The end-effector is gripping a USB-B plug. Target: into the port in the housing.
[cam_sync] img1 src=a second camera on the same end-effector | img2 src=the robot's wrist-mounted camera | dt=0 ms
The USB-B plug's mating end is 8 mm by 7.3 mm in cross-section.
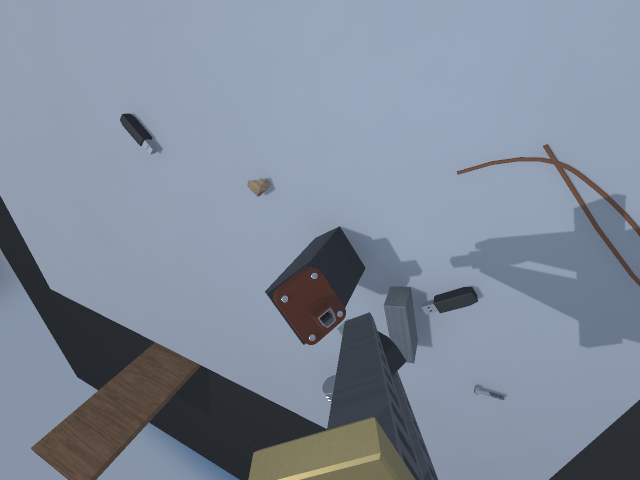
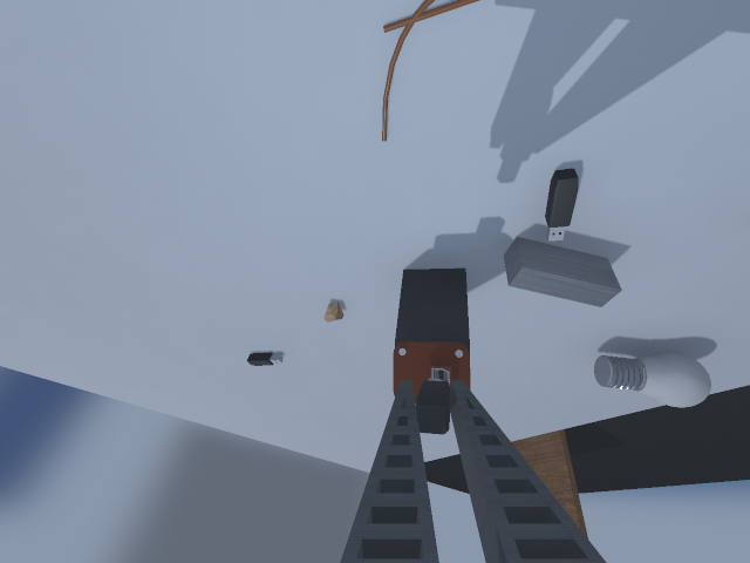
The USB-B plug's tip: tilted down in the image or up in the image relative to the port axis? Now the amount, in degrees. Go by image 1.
0.6 deg up
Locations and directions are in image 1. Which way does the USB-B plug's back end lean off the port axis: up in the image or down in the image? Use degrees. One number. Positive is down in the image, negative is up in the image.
0.6
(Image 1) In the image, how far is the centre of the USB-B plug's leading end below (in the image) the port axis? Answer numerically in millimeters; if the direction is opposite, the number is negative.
-0.9
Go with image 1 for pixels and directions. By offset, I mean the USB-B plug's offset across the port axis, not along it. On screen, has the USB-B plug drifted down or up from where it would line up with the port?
Up
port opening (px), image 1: [327, 318]
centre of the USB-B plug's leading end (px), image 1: [346, 328]
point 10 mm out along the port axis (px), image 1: [334, 323]
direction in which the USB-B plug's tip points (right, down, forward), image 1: [-0.34, 0.00, 0.94]
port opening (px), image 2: [440, 377]
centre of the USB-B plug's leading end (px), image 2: [437, 387]
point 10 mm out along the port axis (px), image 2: [439, 382]
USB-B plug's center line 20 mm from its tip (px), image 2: [435, 399]
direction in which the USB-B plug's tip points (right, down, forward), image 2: [0.23, 0.06, 0.97]
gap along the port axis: 24.9 mm
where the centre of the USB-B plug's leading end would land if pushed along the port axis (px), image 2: [439, 376]
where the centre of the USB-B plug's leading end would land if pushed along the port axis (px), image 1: [328, 317]
